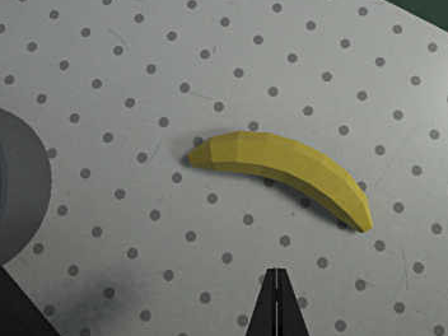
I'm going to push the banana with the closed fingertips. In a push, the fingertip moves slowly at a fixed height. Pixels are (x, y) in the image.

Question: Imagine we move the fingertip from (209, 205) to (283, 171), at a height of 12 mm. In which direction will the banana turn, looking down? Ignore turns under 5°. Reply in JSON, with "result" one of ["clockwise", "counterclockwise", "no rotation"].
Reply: {"result": "clockwise"}
